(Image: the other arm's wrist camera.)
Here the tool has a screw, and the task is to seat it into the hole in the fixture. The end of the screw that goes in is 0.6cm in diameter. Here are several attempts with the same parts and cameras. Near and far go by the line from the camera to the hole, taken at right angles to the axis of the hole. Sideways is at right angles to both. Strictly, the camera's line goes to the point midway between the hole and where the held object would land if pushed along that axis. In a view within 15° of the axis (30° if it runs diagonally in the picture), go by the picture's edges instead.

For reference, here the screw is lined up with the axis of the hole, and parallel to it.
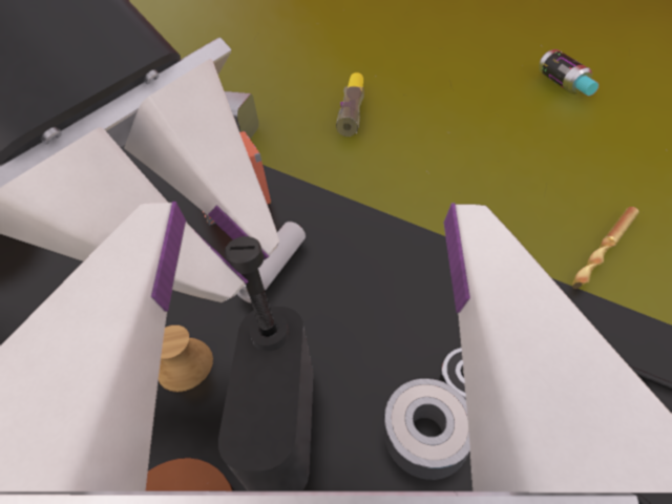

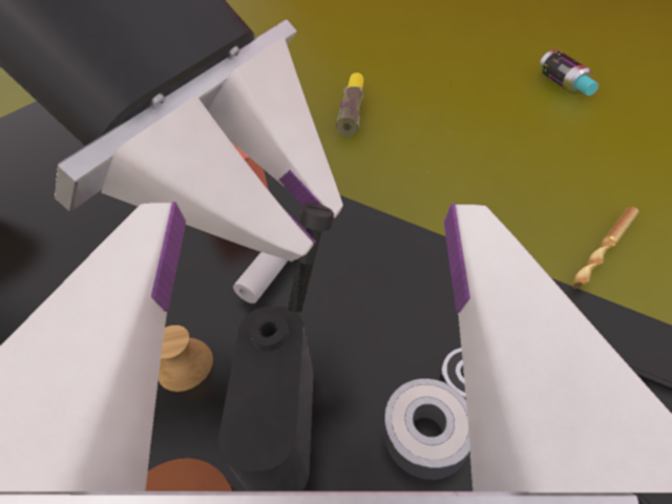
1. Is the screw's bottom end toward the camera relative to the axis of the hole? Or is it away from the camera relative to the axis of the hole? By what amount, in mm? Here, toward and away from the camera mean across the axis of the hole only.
away, 1 mm

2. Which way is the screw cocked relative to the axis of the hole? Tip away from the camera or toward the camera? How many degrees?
toward, 17°

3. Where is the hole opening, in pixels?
(268, 328)

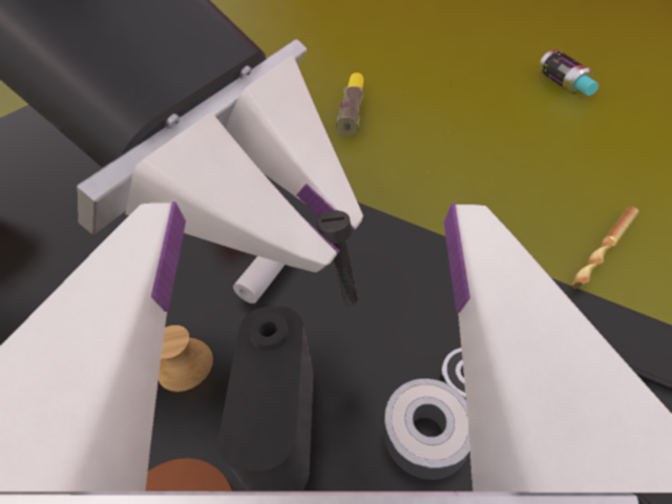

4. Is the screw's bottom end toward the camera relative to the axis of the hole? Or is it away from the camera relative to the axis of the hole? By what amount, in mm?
away, 5 mm

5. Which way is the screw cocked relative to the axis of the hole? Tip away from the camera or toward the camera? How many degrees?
toward, 5°

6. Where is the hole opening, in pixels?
(268, 328)

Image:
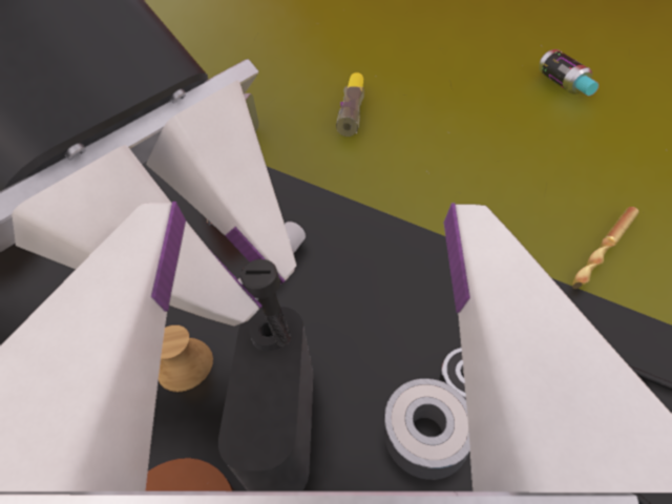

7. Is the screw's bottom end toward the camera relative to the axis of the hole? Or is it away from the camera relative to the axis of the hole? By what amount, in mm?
toward, 7 mm

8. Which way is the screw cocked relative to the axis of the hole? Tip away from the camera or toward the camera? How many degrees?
away, 2°

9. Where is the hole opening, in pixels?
(268, 328)

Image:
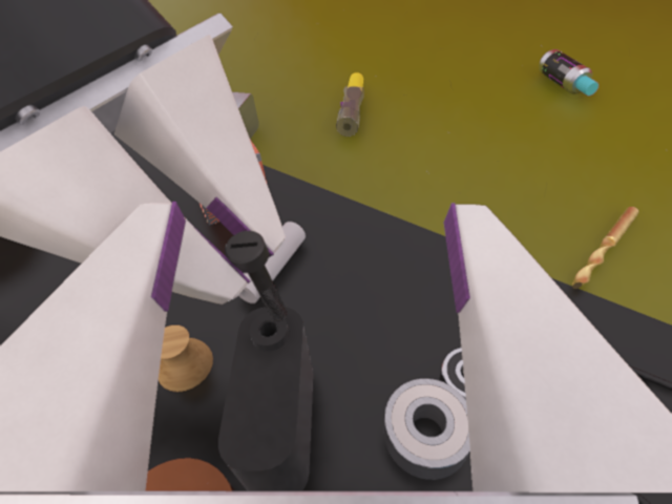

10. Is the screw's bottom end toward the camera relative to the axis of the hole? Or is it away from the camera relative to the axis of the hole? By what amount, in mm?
toward, 6 mm

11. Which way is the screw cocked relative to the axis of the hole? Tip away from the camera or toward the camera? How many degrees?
away, 5°

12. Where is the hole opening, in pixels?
(268, 328)

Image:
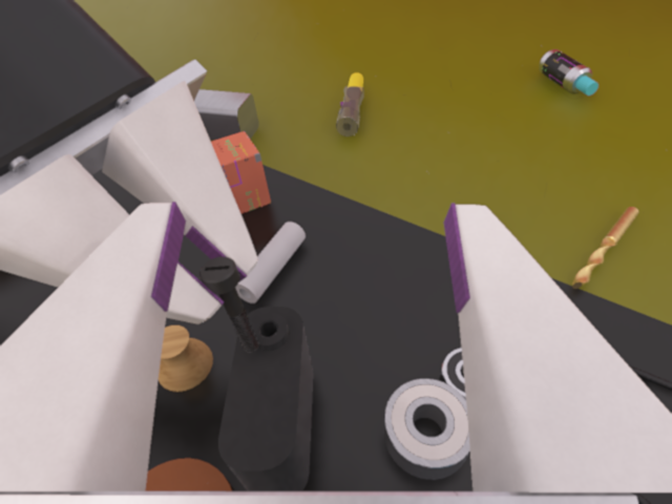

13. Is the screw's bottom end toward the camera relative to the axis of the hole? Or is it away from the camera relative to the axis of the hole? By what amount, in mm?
toward, 5 mm

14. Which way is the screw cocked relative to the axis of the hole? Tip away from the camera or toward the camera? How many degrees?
toward, 5°

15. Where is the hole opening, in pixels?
(268, 328)

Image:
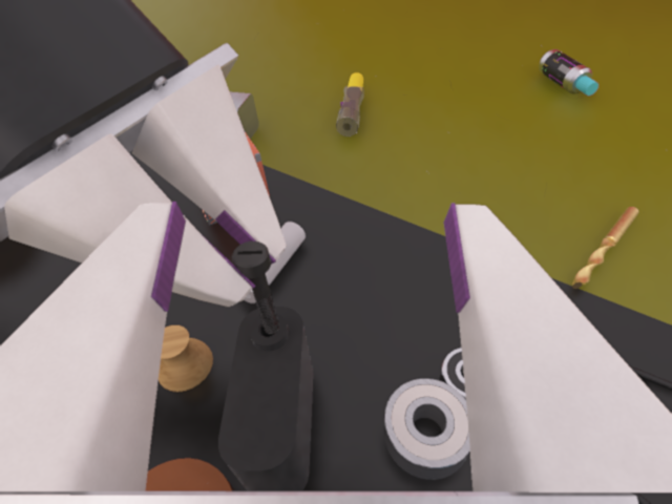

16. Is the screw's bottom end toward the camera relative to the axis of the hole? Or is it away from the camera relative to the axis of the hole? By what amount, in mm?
toward, 1 mm

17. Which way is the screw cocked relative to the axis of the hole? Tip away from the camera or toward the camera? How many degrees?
0°

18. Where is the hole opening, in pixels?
(268, 328)

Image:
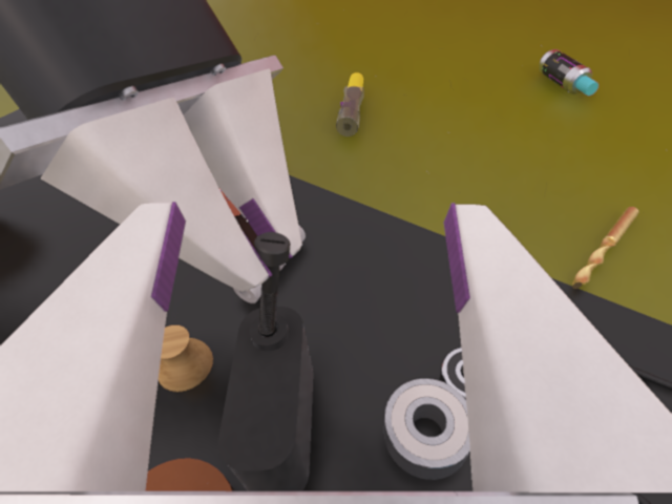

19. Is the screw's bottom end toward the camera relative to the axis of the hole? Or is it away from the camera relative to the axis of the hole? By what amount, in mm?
toward, 2 mm

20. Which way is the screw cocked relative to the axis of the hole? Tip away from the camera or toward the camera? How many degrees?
toward, 4°

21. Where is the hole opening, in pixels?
(268, 328)
